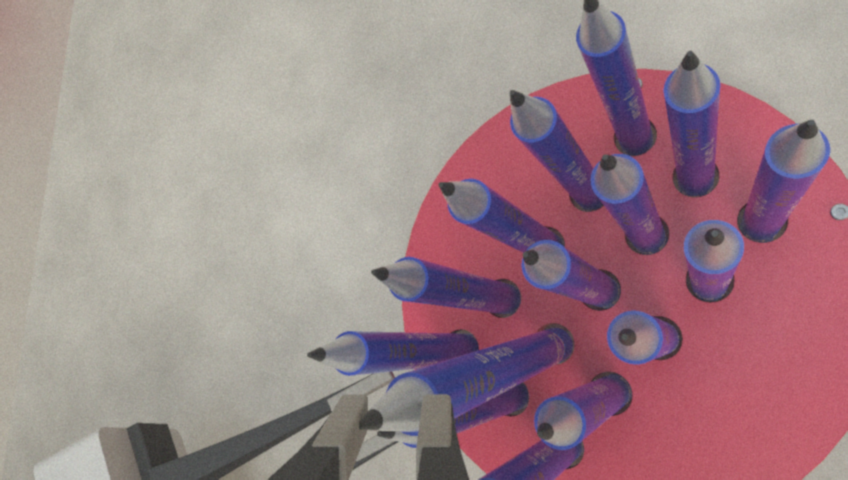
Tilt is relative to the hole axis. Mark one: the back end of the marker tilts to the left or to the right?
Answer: left
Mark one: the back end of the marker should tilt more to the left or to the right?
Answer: right
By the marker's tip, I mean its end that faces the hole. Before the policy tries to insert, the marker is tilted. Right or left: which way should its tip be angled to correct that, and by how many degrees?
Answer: Left, 2 degrees
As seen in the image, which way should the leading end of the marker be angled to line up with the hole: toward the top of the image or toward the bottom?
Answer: bottom
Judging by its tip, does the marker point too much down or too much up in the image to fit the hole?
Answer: up
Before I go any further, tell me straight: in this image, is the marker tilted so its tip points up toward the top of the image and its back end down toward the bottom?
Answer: Yes
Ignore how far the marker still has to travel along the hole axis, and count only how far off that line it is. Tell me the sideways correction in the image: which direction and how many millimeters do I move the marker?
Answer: Left, 3.6 mm
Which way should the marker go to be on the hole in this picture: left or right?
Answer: left
